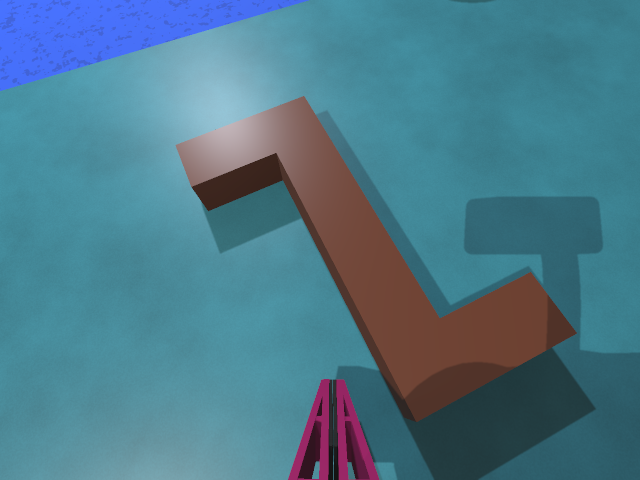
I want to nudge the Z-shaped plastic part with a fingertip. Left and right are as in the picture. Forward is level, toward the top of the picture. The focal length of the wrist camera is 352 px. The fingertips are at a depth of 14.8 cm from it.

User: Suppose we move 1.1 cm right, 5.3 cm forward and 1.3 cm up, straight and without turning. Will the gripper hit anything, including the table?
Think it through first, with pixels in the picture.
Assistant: Path of the gripper's tip: (332, 395) to (355, 265)
Height above the table: 1.1 cm to 2.5 cm
After 3.1 cm, a finger hits the Z-shaped plastic part at (355, 306).
Answer: Yes.
